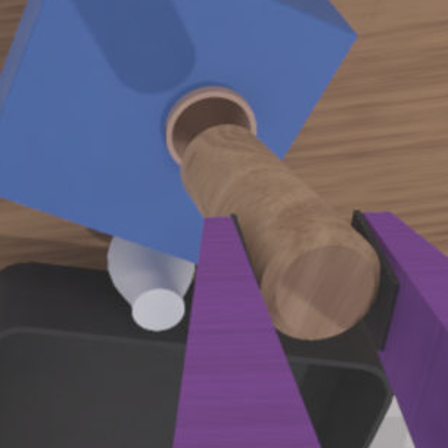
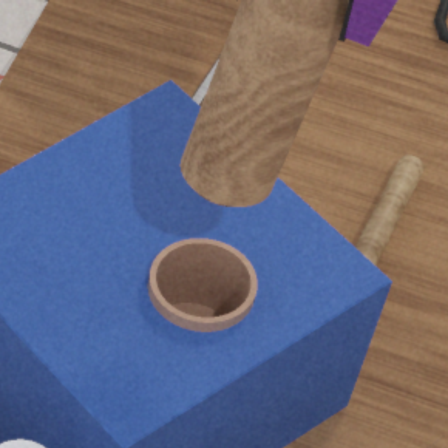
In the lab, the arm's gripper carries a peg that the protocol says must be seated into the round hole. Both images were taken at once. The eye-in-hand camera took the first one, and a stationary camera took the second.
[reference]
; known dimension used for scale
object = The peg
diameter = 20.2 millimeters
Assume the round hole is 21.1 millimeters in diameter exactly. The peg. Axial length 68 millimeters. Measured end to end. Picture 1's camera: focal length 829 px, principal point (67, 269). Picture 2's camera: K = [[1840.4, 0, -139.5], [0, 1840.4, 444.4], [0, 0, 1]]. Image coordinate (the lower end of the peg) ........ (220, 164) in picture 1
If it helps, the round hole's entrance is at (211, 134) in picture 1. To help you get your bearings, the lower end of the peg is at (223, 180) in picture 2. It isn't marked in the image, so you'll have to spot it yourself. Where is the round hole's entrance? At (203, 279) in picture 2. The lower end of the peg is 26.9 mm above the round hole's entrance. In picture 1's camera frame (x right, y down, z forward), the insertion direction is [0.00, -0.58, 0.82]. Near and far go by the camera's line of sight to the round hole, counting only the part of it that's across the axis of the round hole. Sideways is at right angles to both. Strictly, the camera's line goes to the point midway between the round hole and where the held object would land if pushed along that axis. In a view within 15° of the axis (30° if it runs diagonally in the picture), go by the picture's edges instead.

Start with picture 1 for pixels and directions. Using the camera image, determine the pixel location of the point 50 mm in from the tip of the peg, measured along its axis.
(289, 247)
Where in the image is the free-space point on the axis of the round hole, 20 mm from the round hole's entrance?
(222, 170)
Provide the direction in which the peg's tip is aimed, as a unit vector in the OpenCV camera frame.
[-0.08, -0.41, 0.91]
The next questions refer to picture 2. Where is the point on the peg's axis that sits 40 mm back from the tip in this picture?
(285, 30)
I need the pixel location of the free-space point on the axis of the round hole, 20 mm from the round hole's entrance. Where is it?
(216, 221)
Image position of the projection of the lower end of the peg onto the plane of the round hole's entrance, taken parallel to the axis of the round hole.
(206, 260)
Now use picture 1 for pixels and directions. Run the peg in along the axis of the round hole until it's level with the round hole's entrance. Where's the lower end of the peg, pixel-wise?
(205, 115)
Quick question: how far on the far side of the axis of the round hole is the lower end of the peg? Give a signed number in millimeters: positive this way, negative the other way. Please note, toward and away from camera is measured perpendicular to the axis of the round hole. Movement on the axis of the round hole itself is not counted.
-5.6
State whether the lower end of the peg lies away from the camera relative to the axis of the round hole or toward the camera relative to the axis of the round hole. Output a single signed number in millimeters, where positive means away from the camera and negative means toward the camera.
-5.6
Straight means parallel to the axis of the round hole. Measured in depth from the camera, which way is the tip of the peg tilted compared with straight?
Away from the camera
